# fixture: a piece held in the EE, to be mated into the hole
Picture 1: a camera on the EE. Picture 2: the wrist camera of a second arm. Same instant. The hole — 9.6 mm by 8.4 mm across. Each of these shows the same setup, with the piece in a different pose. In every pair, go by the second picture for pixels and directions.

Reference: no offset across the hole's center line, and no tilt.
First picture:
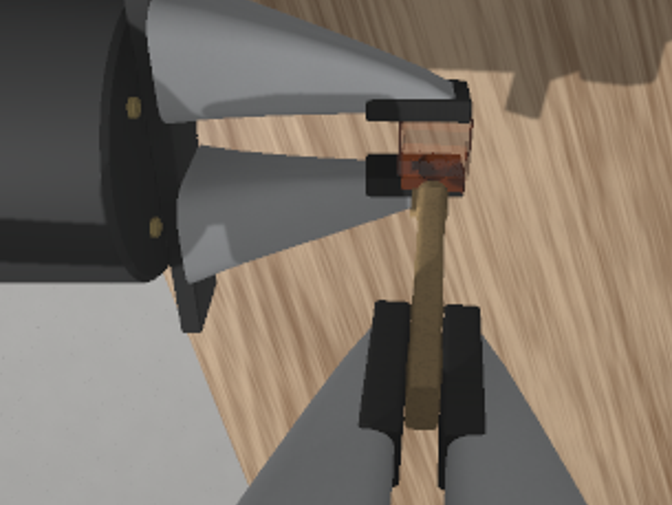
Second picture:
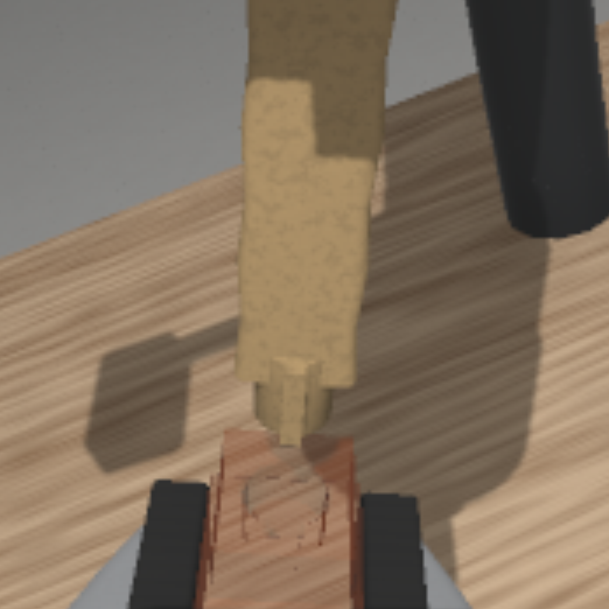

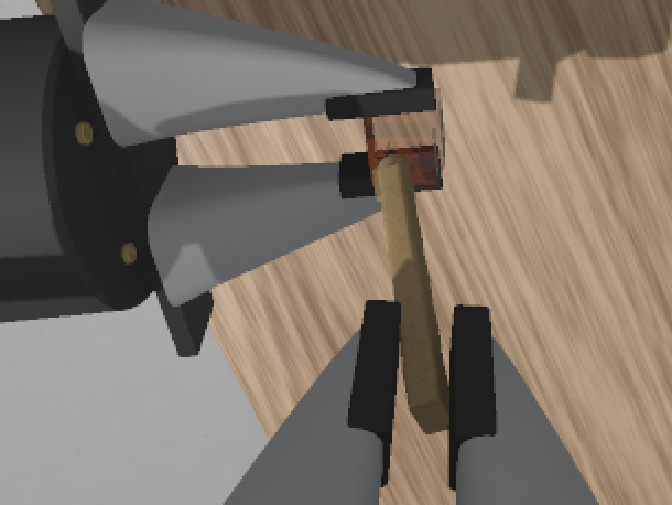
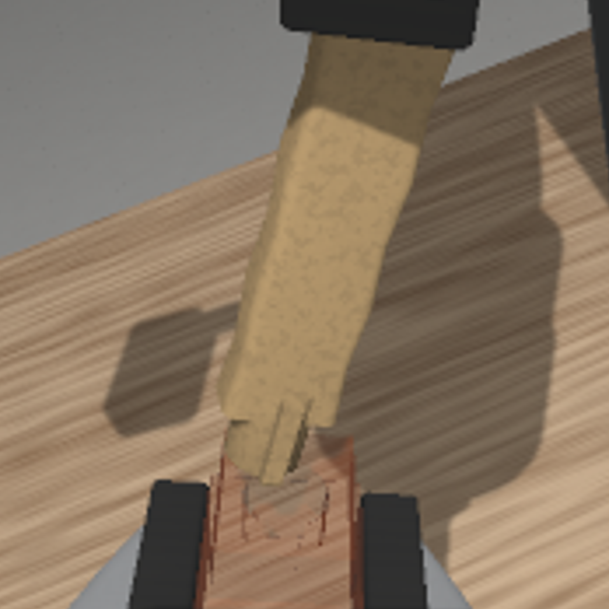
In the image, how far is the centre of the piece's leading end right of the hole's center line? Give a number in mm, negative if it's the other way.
-2.7
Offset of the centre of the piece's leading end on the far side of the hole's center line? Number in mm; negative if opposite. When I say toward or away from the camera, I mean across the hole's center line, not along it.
-1.3
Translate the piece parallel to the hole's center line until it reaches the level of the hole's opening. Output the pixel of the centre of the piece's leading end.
(258, 498)
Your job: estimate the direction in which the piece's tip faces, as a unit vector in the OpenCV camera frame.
[-0.24, 0.87, 0.42]
